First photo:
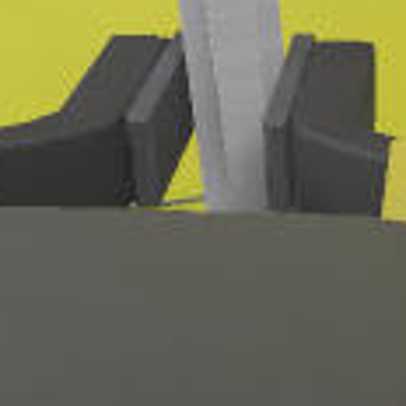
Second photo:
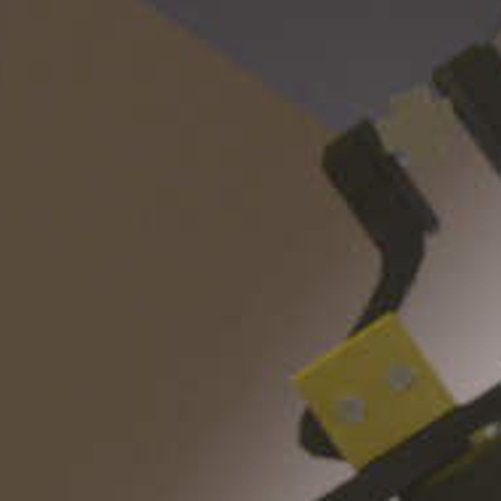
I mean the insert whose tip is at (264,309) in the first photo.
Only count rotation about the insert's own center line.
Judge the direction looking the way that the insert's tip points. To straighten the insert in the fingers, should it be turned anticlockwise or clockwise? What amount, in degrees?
17° clockwise
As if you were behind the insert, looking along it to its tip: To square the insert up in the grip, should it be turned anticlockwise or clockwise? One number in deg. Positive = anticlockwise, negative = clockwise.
-17
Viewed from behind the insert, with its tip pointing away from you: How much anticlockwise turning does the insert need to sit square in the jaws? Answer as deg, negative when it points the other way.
-17
